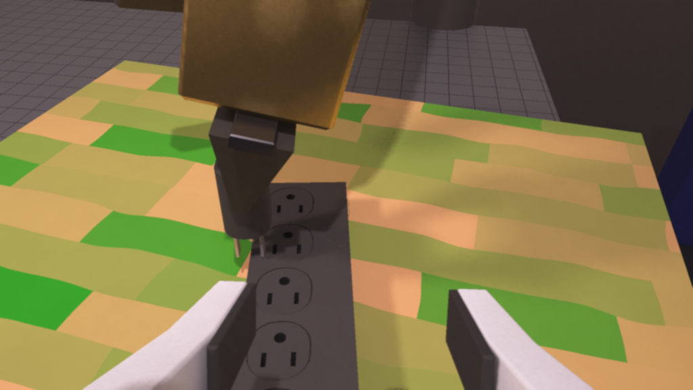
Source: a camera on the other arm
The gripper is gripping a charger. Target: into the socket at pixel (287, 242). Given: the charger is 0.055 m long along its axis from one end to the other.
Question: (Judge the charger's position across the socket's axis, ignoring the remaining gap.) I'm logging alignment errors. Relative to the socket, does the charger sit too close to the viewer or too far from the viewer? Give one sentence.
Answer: It sits too close to the viewer.
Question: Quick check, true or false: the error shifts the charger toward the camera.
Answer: True
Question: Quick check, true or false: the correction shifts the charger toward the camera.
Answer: False
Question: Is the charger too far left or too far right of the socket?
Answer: left
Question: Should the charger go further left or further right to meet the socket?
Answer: right
